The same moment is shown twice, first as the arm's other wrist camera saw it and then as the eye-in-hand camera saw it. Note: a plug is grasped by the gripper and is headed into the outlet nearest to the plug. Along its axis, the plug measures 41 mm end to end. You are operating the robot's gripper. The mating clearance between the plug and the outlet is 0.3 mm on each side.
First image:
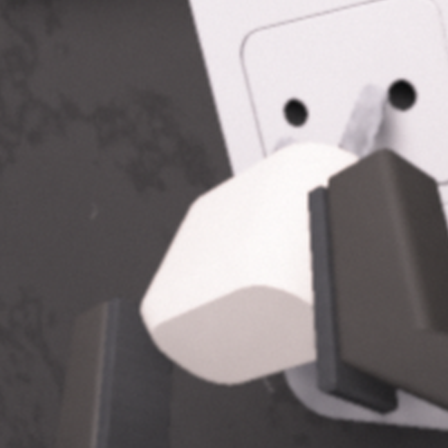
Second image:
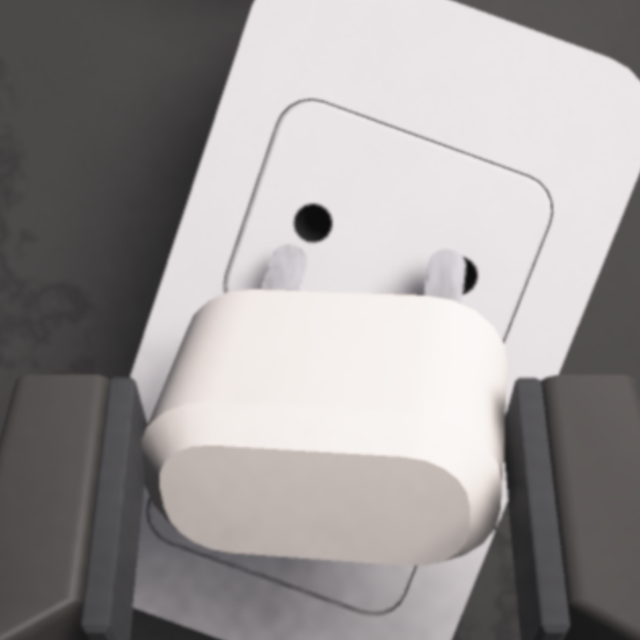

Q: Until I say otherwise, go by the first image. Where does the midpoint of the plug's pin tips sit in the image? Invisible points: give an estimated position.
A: (330, 120)
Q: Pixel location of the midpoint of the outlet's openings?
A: (346, 104)
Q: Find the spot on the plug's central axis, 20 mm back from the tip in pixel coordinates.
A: (291, 214)
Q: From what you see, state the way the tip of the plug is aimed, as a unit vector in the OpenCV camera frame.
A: [0.34, -0.73, 0.59]
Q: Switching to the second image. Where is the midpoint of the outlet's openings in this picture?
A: (385, 249)
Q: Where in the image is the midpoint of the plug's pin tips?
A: (367, 259)
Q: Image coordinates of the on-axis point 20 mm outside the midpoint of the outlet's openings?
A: (383, 265)
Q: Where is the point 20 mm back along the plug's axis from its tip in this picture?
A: (344, 363)
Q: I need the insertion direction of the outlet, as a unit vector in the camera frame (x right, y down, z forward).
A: [0.06, -0.17, 0.98]
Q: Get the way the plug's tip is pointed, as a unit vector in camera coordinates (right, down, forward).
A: [0.15, -0.62, 0.77]
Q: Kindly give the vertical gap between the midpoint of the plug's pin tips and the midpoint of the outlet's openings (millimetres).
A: 2.9
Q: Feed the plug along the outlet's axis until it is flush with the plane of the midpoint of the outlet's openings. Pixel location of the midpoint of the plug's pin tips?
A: (368, 257)
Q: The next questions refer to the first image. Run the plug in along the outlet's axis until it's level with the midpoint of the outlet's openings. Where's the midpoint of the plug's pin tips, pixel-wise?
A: (339, 115)
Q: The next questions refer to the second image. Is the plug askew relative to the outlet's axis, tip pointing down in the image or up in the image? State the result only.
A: up
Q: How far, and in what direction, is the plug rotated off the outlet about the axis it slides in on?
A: 20 degrees counterclockwise
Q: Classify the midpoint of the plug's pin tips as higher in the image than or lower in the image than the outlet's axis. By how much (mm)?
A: 0.9 mm lower
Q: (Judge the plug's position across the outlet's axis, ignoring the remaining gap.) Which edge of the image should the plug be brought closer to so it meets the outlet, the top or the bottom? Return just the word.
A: top
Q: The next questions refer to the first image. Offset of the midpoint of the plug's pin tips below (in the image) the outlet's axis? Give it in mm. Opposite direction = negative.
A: 1.2
